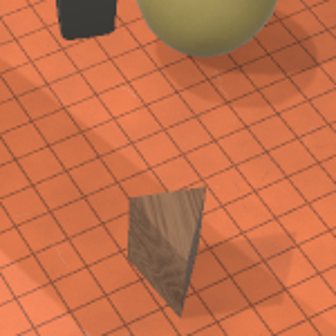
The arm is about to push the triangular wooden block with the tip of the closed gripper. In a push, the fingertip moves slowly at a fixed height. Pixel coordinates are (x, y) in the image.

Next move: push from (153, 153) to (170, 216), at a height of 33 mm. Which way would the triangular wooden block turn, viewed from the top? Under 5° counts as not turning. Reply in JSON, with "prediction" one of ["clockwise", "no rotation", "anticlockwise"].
{"prediction": "no rotation"}
